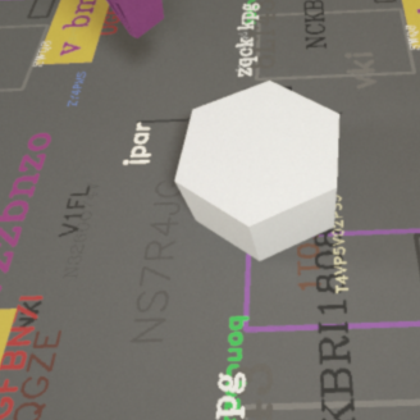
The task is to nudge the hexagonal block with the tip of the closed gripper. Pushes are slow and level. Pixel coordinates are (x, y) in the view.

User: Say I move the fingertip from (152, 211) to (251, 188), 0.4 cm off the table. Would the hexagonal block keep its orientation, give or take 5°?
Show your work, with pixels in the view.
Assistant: In the view, it goes mostly right.
The center of mass is at (264, 169). Projected to the push's height, it's at (267, 184).
The push's line passes through the center of mass.
Pushing right, through the center of mass, slides it with almost no turn.
Answer: Yes.
